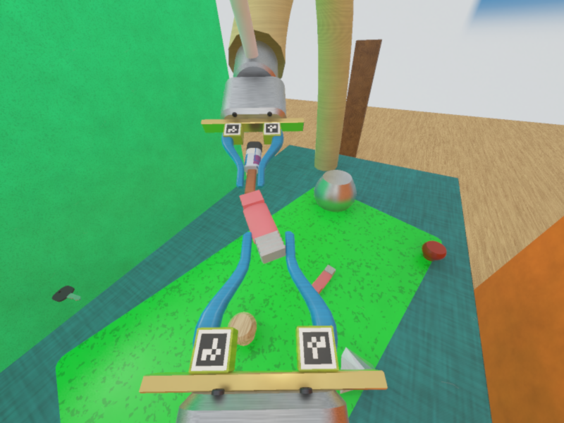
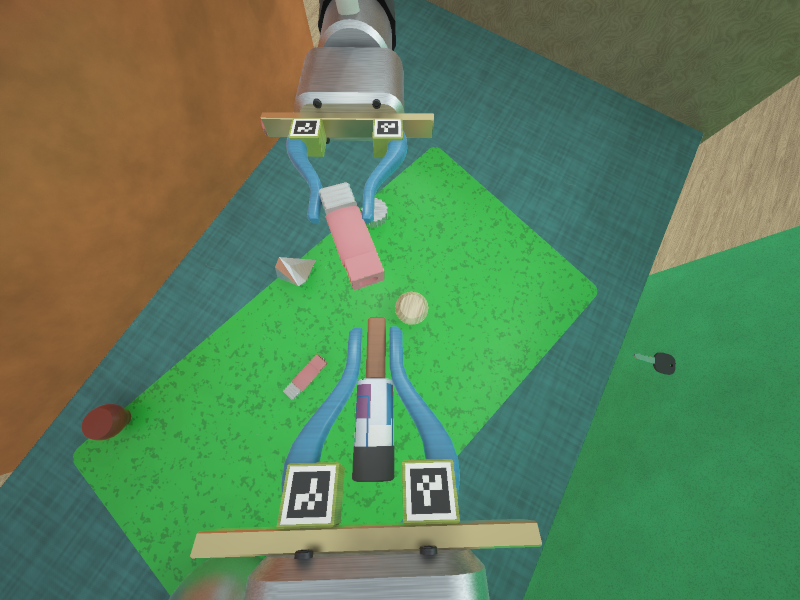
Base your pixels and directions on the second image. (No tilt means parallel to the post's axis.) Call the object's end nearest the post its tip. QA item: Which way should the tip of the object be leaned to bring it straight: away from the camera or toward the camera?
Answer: The tip should be leaned 4° toward the camera.
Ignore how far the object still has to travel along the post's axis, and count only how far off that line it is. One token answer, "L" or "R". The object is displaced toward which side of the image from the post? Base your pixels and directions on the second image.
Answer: L
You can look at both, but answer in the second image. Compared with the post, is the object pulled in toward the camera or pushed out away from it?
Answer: Pulled in
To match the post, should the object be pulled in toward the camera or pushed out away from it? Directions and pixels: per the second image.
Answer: Pushed out
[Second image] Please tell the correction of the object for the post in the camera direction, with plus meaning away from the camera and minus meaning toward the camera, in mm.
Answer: +11.0 mm
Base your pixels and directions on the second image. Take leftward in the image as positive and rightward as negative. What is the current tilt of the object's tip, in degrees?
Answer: -21°
